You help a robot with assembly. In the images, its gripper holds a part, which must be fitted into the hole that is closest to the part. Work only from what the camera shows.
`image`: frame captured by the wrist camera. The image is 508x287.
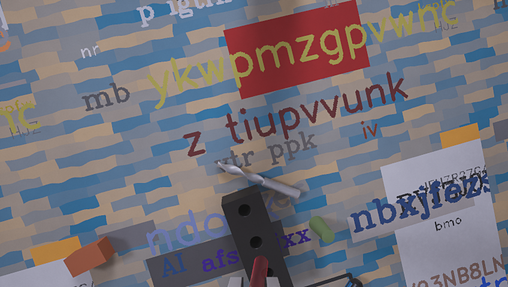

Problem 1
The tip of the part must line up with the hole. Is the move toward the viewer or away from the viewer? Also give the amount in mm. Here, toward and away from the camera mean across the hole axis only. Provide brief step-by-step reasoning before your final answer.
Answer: Tip at [261, 261], hole at [256, 242]
Gap along the axis ≈ 43.1 mm
Pushed straight in, it lands at [255, 235]
Its miss has a component of 7.5 px toward the viewer
Scale that way ≈ 1.15 px/mm
Offset = 7.5 / 1.15 = 6.5 mm
=> Away, 6.5 mm
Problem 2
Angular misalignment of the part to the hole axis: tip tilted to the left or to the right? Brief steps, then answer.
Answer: Tip at [261, 261]
20 mm back along its center line: [258, 279]
If it were straight, that would be at [265, 278]
The difference has a component of 6.5 px to the left
At about 1.68 px/mm, that's 6.5 / 1.68 = 3.9 mm
Its back end leans asin(3.9 / 20) = 11° that way, so its tip points to the right
=> Right
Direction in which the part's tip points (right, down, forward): [0.10, -0.07, 0.99]
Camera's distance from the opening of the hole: 23.4 cm
